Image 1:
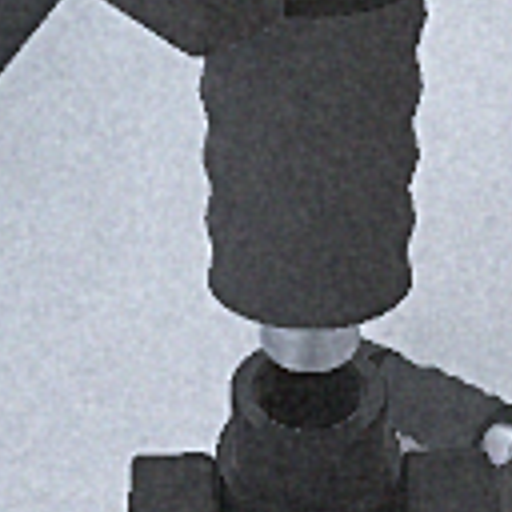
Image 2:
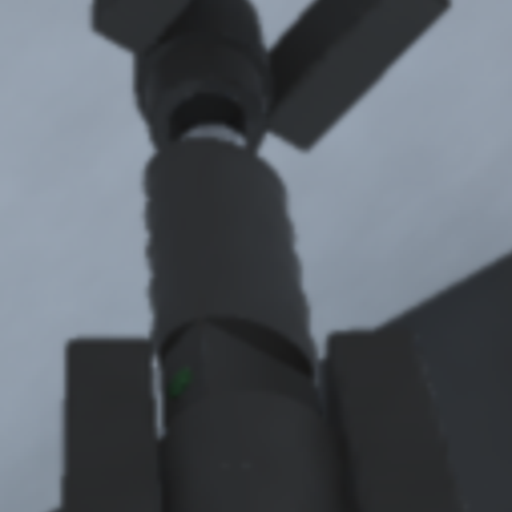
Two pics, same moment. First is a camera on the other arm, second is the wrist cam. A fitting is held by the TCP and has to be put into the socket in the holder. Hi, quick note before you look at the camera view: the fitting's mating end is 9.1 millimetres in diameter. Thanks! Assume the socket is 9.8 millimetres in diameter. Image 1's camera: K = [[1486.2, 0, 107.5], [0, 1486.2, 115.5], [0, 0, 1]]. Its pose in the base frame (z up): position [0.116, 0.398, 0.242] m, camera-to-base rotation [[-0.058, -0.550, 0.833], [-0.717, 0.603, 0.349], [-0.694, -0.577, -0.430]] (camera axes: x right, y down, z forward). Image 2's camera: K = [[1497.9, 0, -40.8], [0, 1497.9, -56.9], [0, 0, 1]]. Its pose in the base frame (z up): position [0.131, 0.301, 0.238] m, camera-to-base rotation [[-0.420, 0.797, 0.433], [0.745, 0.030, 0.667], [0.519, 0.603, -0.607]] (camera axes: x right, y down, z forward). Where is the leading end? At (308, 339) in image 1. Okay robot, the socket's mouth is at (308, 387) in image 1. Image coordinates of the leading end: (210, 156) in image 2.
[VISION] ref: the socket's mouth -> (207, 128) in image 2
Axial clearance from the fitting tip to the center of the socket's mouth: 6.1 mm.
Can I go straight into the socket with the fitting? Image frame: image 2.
Yes. It's lined up and straight, so slide it straight in.
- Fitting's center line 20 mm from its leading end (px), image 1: (309, 160)
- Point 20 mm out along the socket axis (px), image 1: (309, 218)
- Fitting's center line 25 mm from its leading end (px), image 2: (227, 290)
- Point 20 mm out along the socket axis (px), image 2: (219, 226)
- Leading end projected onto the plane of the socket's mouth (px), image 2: (207, 128)
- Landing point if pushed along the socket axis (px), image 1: (308, 387)
